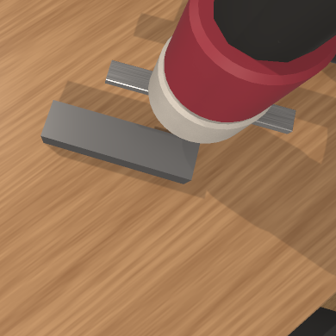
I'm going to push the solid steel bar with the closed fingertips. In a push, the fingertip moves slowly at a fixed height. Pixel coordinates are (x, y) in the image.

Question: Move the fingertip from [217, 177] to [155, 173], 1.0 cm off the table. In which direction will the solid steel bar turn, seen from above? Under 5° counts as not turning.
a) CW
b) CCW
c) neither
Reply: a
